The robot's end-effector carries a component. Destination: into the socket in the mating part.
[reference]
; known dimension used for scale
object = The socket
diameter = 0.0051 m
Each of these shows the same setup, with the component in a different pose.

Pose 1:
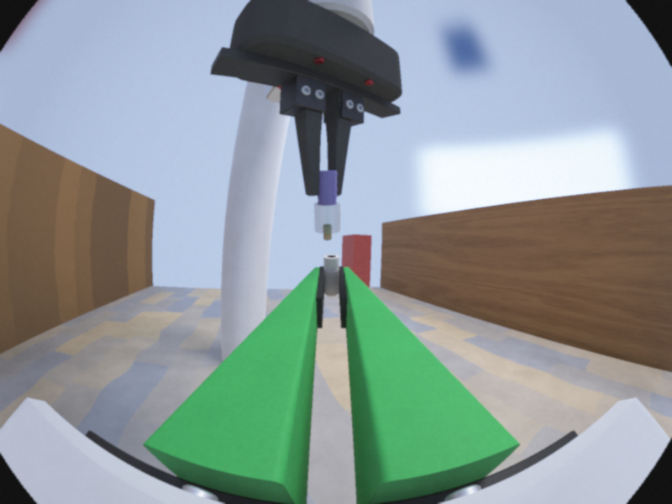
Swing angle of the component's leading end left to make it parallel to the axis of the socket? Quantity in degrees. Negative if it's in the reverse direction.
0
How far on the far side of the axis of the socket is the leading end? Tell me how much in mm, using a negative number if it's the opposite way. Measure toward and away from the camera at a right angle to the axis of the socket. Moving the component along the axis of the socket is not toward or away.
-2.2
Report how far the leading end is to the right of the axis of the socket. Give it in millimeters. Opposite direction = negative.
-2.3
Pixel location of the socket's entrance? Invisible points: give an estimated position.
[331, 256]
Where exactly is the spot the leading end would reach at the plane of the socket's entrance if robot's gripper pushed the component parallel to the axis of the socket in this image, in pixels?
[327, 257]

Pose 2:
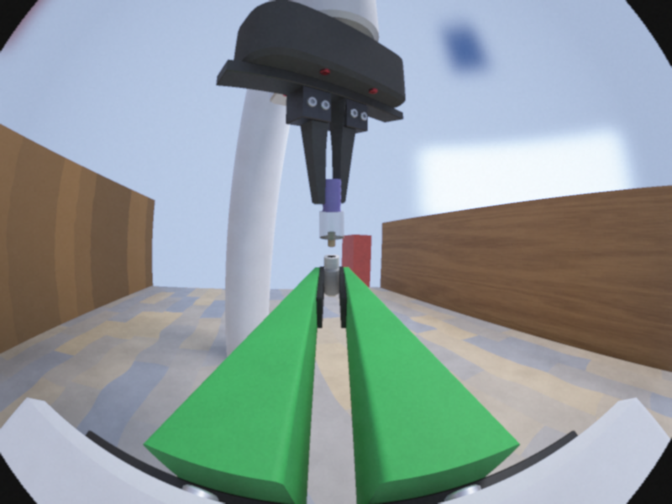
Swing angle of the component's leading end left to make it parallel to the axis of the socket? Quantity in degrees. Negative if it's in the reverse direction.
0
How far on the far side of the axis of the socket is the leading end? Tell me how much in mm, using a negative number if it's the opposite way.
0.0
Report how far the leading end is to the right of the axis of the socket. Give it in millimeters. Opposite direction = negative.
0.0
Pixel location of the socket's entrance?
[331, 256]
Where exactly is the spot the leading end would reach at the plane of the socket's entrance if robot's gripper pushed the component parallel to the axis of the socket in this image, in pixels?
[331, 256]

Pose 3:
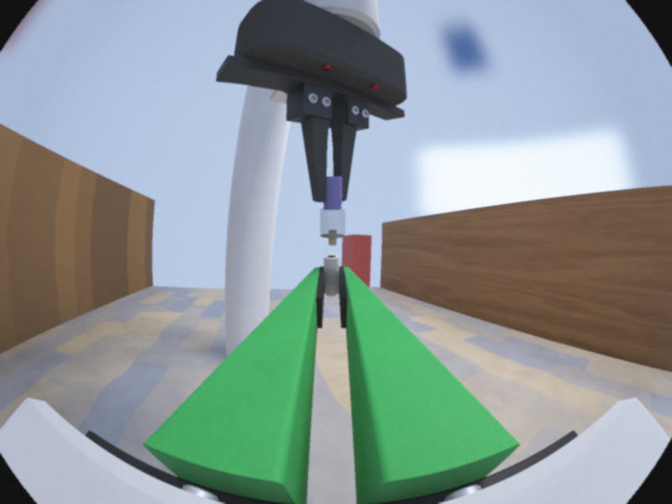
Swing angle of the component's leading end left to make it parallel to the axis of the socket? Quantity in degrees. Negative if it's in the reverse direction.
0
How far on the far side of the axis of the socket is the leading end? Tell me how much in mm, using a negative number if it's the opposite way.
-1.6
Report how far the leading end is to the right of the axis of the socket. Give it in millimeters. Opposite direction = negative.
0.5
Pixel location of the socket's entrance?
[331, 256]
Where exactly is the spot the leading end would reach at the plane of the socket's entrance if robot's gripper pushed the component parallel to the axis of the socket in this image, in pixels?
[332, 257]

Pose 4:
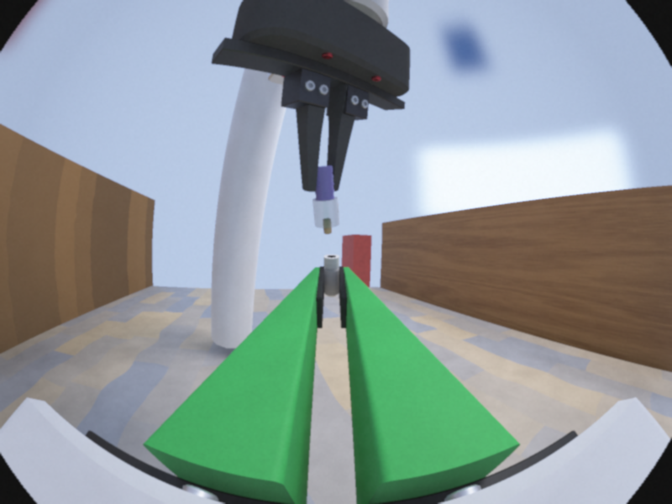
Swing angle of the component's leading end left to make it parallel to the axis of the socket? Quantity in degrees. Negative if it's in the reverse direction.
4
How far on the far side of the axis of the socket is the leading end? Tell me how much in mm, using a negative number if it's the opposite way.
1.8
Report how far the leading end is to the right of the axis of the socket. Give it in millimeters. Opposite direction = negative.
-2.0
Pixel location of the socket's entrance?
[331, 256]
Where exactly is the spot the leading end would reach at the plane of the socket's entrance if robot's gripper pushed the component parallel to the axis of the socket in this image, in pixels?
[328, 255]

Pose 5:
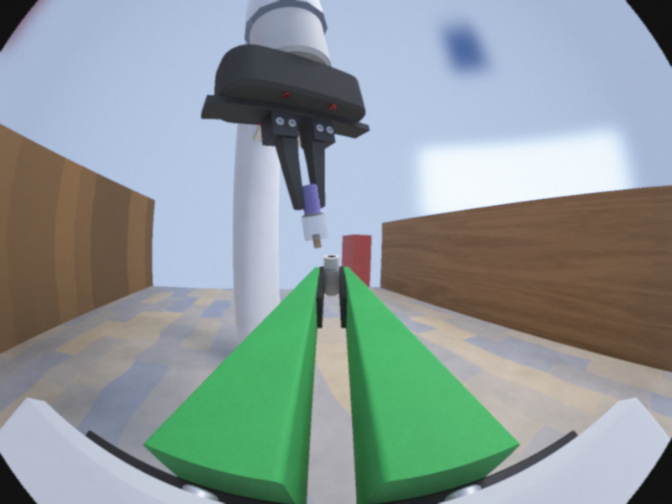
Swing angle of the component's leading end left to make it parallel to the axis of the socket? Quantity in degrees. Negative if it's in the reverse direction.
9
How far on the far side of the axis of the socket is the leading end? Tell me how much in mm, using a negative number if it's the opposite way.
5.7
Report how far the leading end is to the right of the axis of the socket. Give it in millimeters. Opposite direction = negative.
-7.8
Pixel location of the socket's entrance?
[331, 256]
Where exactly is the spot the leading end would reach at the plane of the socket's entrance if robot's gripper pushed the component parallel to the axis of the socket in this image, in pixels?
[318, 253]
